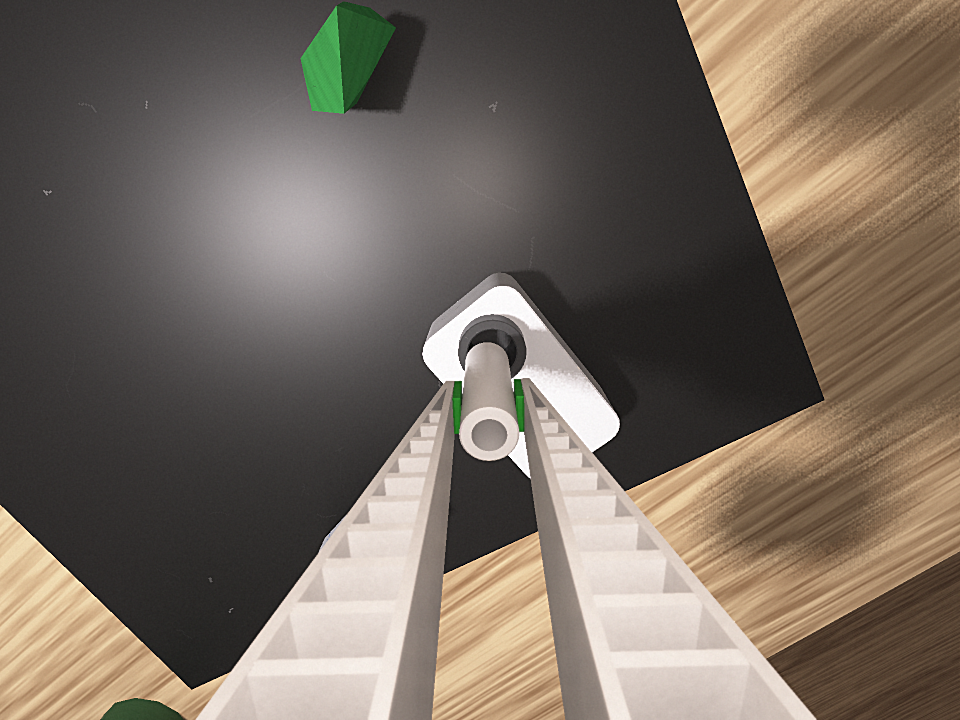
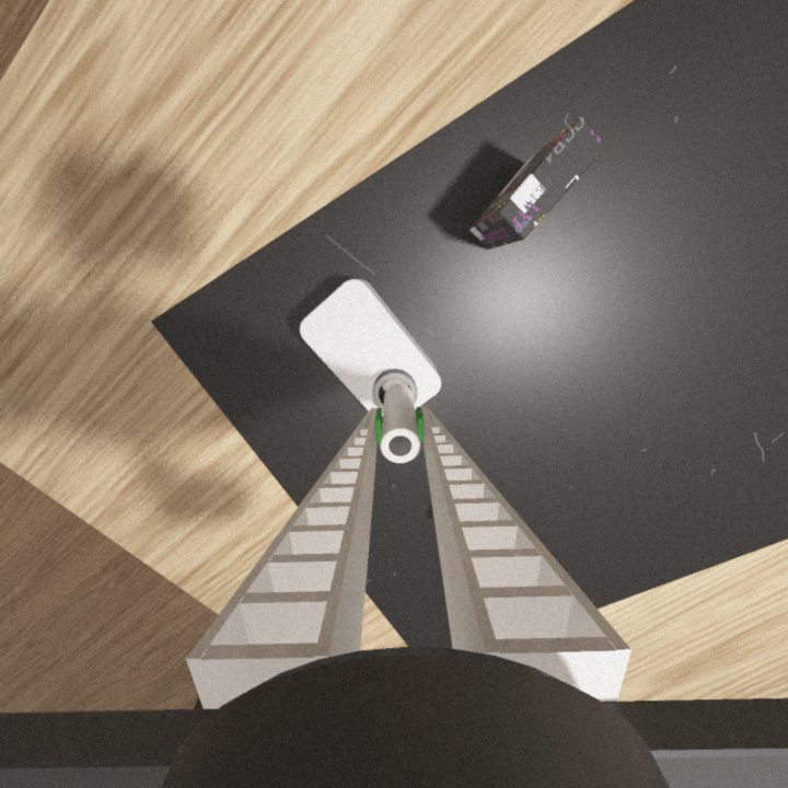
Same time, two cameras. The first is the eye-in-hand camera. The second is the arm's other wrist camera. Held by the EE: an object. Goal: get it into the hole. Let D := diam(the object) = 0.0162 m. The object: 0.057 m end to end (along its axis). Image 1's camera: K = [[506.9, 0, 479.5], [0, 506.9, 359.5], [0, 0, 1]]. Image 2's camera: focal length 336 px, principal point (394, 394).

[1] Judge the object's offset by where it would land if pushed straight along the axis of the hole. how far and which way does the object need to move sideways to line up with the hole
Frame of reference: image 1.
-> 2.1 mm right
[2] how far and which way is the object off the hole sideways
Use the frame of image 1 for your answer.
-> 2.1 mm left
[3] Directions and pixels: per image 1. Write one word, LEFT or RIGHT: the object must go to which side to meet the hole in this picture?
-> RIGHT
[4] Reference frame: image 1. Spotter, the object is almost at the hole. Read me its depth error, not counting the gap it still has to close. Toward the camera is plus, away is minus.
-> -0.9 mm
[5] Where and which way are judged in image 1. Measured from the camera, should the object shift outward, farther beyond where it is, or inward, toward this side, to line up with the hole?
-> Inward
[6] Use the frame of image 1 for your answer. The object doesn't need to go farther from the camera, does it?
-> No, it doesn't.
